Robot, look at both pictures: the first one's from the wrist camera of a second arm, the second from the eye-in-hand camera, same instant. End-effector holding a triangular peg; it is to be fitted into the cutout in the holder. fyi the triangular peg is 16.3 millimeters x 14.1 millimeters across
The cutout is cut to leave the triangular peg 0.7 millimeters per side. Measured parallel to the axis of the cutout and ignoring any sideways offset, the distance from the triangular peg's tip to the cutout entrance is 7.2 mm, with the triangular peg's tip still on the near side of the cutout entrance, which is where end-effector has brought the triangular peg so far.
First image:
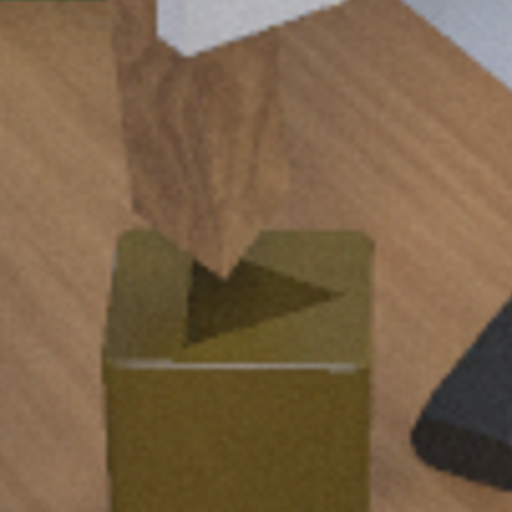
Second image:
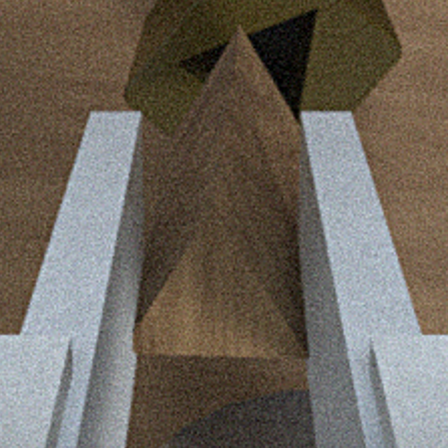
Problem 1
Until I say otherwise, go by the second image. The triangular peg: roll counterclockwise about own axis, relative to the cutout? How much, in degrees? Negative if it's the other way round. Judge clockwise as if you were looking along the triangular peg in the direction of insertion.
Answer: +38
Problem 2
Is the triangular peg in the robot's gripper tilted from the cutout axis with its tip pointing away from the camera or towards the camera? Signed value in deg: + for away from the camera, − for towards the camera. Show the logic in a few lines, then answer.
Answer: If it were straight, the triangular peg would be seen about 19° from end-on
It's seen about 22° from end-on
Its rear end leans 22 - 19 = 3° away from the camera, so its tip points towards the camera
=> -3
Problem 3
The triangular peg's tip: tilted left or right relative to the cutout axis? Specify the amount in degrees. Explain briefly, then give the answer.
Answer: Tip at x=239, y=101
30 mm back along its center line: x=225, y=217
If it were straight, that would be at x=238, y=203
The difference has a component of 12.8 px left
At about 10.38 px/mm, that's 12.8 / 10.38 = 1.2 mm
Its rear end leans asin(1.2 / 30) = 2° that way, so its tip points right
=> right, 2°
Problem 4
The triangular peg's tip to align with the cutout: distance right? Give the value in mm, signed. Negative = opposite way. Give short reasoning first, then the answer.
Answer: Tip at x=239, y=101, cutout at x=261, y=74
Gap along the axis ≈ 7.2 mm
Pushed straight in, it lands at x=239, y=82
Its miss has a component of 22.1 px left
Scale that way ≈ 8.08 px/mm
Offset = 22.1 / 8.08 = 2.7 mm
=> +2.7
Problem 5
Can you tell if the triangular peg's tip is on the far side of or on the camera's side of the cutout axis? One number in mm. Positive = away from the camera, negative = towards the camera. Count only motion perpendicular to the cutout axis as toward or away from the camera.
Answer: +1.0
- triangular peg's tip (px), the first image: x=215, y=227
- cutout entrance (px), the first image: x=240, y=294
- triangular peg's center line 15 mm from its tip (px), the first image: x=202, y=99
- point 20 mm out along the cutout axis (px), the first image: x=237, y=126
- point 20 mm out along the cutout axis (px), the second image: x=264, y=130
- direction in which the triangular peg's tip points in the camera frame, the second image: [0.06, -0.41, 0.91]
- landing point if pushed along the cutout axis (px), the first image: x=217, y=285
